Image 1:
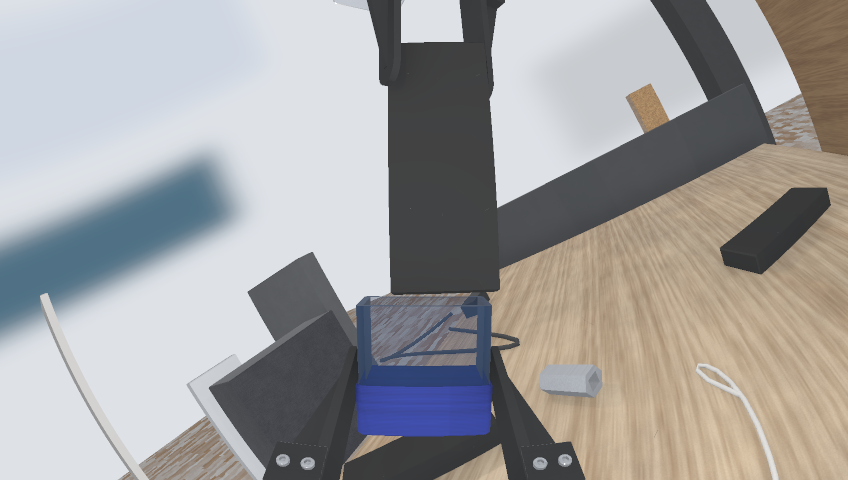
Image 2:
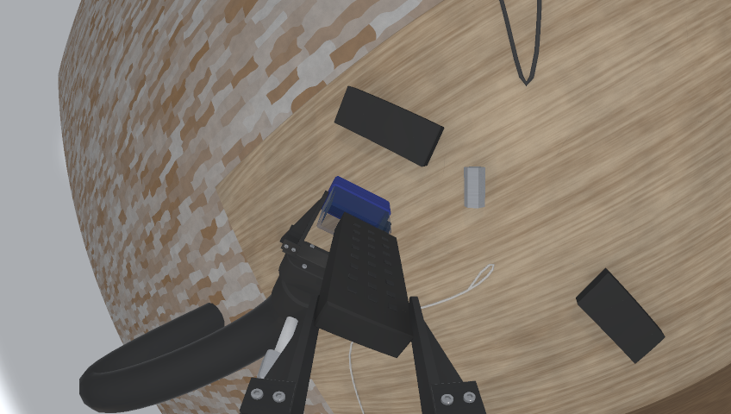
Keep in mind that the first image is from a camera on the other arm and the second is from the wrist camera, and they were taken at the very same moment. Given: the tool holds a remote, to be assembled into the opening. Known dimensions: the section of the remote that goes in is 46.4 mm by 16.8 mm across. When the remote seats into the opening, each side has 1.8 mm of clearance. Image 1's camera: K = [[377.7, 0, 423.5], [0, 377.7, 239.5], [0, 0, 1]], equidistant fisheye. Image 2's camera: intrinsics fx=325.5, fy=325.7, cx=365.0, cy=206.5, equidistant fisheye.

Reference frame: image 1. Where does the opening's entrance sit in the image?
[423, 301]
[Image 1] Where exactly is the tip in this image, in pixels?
[444, 292]
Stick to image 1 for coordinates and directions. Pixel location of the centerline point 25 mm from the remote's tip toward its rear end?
[443, 235]
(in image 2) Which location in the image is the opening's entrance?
[353, 228]
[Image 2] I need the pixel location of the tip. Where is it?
[365, 232]
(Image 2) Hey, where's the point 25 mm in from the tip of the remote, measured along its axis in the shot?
[365, 246]
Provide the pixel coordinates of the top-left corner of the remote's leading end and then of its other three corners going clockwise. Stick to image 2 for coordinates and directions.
[345, 212], [394, 237], [385, 251], [336, 228]
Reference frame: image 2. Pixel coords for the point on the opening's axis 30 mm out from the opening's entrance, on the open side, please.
[351, 247]
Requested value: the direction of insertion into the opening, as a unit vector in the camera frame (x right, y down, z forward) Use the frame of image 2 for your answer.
[0.02, -0.40, 0.92]
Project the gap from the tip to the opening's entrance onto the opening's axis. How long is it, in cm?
0.35 cm
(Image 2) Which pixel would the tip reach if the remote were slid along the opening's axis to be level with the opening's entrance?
[365, 230]
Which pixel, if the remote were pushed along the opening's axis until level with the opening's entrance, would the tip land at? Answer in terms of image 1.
[444, 300]
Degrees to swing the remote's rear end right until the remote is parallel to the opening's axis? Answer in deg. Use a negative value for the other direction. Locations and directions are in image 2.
0
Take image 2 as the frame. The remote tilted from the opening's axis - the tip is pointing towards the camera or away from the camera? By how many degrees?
4° away
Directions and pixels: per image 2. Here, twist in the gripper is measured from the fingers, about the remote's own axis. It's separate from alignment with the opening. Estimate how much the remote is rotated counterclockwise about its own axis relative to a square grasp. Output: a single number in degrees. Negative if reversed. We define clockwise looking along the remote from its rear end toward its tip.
-27
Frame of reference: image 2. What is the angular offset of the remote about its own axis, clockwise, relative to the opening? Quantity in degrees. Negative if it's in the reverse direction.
0
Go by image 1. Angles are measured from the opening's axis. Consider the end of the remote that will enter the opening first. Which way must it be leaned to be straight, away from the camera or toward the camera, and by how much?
Away from the camera, 4°
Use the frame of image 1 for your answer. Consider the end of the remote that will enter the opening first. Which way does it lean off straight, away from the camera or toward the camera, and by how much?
Toward the camera, 4°
